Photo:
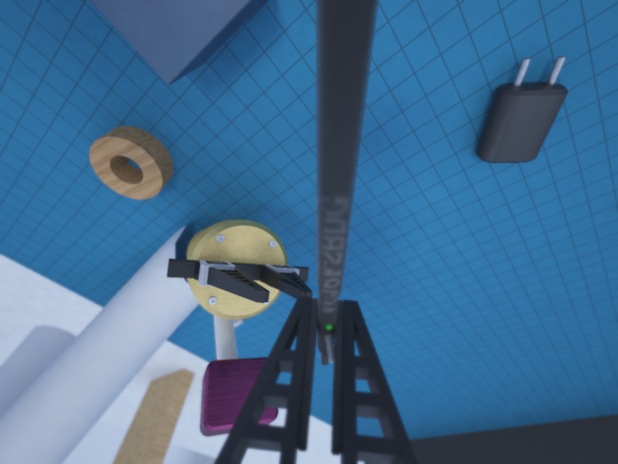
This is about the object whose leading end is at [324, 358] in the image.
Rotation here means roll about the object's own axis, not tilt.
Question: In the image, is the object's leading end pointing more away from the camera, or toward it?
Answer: away
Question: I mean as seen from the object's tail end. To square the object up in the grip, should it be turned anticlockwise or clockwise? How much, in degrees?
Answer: 11.3° clockwise
